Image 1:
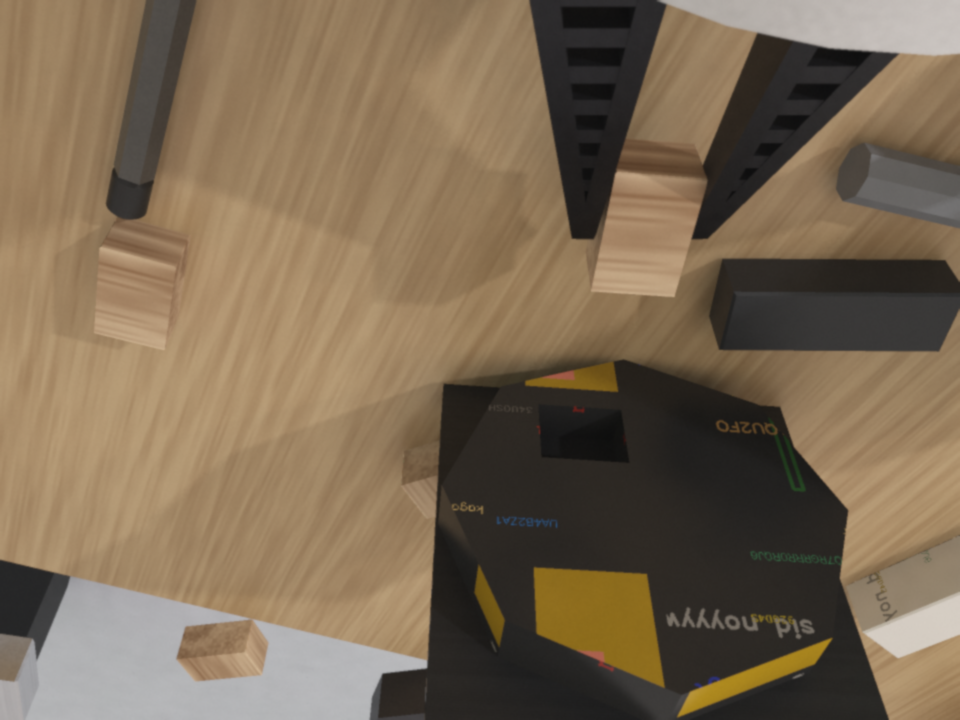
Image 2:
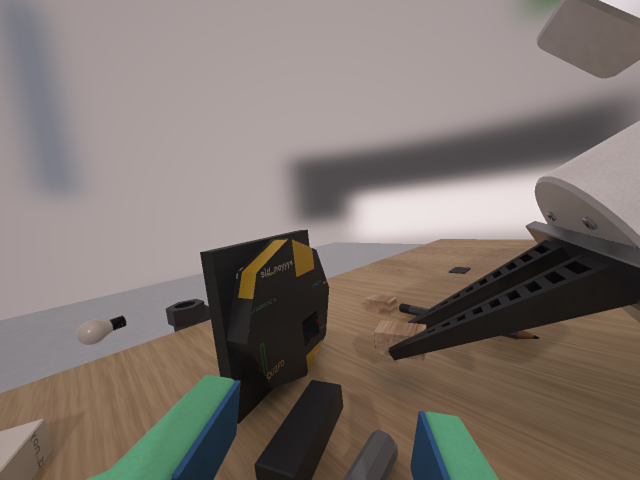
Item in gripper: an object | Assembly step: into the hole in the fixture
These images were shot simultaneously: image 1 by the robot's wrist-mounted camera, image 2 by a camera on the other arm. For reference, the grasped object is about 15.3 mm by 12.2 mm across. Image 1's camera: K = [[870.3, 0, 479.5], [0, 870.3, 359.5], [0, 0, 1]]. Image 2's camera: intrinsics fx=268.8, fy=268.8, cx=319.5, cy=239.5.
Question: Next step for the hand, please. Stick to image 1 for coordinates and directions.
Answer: It's lined up and straight, so push it straight in.

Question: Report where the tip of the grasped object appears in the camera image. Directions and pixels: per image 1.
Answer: (628, 274)

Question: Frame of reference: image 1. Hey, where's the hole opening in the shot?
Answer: (582, 432)

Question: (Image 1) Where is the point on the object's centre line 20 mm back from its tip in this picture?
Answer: (651, 181)

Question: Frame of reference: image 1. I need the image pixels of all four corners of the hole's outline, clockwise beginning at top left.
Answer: (538, 404), (621, 409), (629, 462), (541, 457)

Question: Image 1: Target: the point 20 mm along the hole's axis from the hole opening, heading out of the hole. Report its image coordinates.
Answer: (598, 366)

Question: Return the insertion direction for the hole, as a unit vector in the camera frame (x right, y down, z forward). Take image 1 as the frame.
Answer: [-0.09, 0.74, 0.67]

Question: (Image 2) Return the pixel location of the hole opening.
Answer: (311, 327)

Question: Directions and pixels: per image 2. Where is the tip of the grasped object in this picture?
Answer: (378, 336)

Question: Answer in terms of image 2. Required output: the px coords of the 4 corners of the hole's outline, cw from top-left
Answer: (301, 322), (317, 310), (319, 332), (305, 347)

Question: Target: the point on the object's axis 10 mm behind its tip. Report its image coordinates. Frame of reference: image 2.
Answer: (396, 338)

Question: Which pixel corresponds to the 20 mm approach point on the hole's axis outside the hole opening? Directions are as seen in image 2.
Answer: (339, 331)

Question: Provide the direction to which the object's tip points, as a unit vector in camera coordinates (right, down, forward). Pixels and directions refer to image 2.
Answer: [-0.88, 0.04, 0.47]

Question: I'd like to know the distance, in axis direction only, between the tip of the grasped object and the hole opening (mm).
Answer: 44 mm

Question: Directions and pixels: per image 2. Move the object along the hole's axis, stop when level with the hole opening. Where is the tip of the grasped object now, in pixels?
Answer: (310, 327)

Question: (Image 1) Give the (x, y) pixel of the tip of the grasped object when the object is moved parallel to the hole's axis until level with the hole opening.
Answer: (587, 436)
